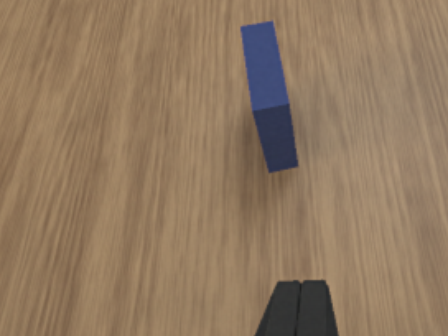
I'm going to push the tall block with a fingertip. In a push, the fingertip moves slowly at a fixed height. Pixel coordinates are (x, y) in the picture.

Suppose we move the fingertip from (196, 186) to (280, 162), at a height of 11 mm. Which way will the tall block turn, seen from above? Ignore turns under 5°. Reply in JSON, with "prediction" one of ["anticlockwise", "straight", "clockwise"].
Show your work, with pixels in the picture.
In the picture, it goes mostly right.
The center of mass is at (270, 100). Projected to the push's height, it's at (275, 123).
The push's line passes below the center of mass.
Pushing right, below the center of mass, turns it counterclockwise.
Answer: {"prediction": "anticlockwise"}
